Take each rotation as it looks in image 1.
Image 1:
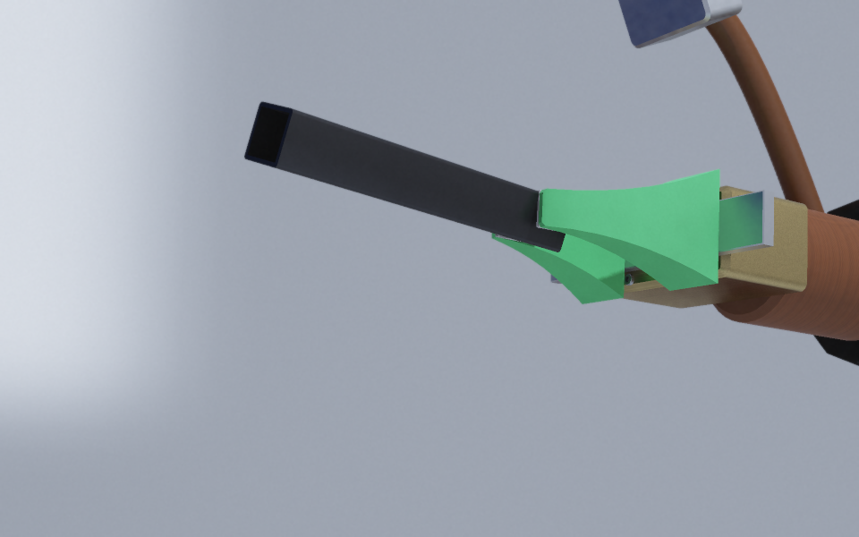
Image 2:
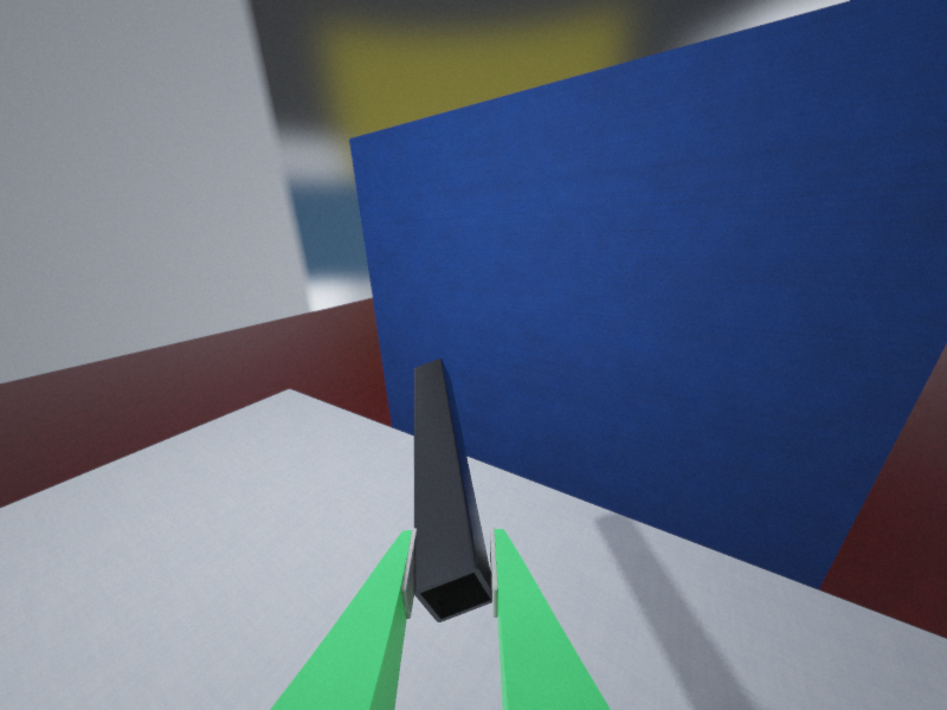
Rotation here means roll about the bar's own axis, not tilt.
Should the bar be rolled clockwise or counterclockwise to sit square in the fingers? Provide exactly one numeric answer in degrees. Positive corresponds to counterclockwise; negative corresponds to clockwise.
+18
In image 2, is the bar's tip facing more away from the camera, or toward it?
away
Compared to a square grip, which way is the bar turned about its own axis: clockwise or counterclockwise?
clockwise
